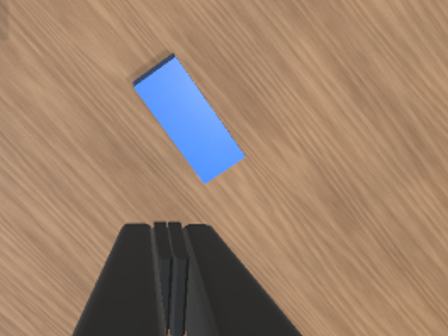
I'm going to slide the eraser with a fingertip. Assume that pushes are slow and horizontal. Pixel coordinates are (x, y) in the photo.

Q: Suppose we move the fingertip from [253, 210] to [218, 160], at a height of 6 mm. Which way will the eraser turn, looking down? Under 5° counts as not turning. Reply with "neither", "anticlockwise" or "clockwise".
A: neither
